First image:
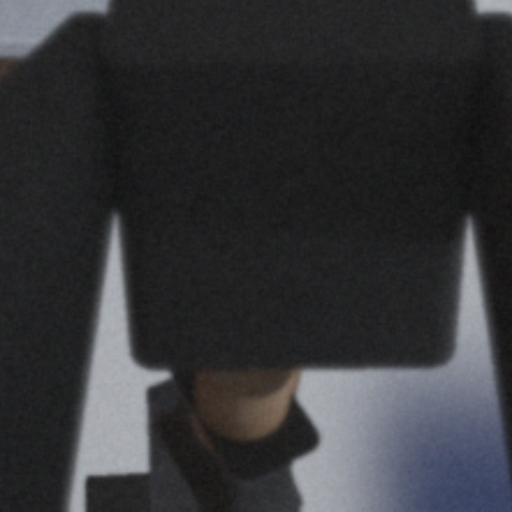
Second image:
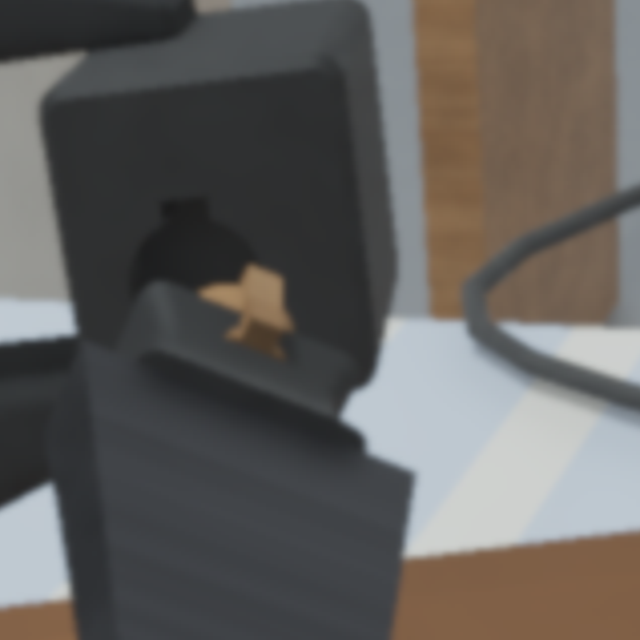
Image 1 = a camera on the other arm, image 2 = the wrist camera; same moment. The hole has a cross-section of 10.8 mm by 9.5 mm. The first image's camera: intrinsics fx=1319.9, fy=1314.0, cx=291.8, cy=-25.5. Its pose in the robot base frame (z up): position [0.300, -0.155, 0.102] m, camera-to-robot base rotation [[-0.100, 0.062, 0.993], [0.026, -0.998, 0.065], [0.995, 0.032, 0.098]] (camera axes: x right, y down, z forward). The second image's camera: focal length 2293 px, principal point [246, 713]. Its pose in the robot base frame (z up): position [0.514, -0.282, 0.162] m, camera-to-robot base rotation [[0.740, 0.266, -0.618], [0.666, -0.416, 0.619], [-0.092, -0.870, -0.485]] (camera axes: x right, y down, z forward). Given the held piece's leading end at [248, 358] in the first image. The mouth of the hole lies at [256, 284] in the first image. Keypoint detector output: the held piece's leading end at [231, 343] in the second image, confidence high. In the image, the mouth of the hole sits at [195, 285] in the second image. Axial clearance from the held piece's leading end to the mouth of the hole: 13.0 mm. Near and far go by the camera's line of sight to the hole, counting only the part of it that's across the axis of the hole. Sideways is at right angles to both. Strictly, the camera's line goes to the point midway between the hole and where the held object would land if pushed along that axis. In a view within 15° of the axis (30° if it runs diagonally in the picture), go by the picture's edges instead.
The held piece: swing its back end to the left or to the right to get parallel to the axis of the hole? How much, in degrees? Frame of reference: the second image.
9° left

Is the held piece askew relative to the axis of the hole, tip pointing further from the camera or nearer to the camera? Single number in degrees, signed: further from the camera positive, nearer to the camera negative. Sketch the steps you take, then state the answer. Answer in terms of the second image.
Tip at [231, 343]
30 mm back along its center line: [232, 564]
If it were straight, that would be at [164, 499]
The difference has a component of 31.9 px further from the camera
At about 17.4 px/mm, that's 31.9 / 17.4 = 1.8 mm
Its back end leans asin(1.8 / 30) = 3° that way, so its tip points nearer to the camera
So: -3

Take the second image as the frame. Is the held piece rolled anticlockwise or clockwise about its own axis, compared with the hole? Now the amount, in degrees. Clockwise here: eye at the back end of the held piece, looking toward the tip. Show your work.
Across its tip, its midline runs from [175, 320] to [286, 365]
Matched to the hole, that would run from [171, 351] to [291, 334]
So it's rolled about 32° clockwise
So: 32° clockwise

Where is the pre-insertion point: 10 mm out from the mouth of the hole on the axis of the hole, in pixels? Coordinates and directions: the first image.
[258, 371]

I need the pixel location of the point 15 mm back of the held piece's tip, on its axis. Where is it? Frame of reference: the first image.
[229, 455]

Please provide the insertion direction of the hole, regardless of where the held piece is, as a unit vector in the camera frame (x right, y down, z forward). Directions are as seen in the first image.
[0.00, -0.84, -0.54]

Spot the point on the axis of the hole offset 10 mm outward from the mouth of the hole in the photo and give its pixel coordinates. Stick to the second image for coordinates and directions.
[175, 323]

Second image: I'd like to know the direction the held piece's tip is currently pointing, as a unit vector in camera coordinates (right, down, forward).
[-0.01, -0.53, 0.85]

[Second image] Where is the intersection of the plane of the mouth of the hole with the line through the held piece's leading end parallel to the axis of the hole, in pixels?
[253, 291]

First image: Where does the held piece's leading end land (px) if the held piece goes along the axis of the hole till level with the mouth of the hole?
[246, 248]
